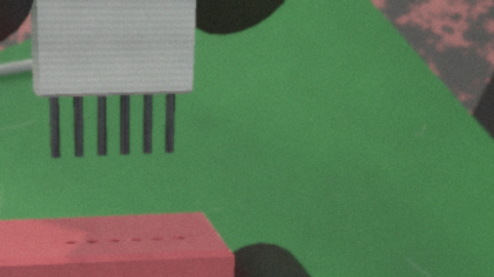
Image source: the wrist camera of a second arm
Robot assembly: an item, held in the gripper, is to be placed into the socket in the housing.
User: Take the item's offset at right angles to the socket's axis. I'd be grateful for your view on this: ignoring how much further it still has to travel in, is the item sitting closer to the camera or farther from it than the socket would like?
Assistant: closer
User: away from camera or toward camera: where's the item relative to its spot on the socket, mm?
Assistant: toward camera, 3.5 mm
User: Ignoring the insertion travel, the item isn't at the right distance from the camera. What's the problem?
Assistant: It's too close to the camera.
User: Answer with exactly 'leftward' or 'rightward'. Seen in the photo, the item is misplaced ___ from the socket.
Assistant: leftward
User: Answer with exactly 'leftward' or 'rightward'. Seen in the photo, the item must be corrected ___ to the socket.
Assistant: rightward
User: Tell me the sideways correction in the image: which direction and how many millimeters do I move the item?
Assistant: Right, 1.1 mm
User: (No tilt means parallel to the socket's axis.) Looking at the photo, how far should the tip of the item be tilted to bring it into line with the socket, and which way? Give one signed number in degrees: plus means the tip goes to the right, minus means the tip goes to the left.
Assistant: 2°
